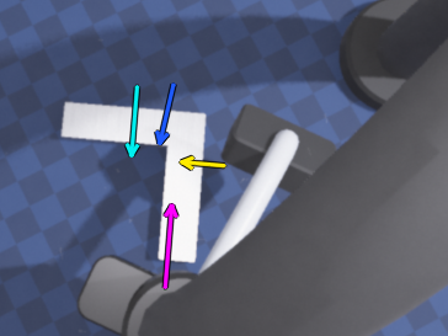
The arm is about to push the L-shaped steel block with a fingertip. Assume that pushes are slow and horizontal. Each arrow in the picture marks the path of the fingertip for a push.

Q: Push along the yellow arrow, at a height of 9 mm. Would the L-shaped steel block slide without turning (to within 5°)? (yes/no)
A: yes

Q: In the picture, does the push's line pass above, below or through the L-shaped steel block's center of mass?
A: Through it

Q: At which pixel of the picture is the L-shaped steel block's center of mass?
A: [154, 160]

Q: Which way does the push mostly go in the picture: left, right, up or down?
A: left

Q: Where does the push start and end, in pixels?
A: From [223, 165] to [182, 162]
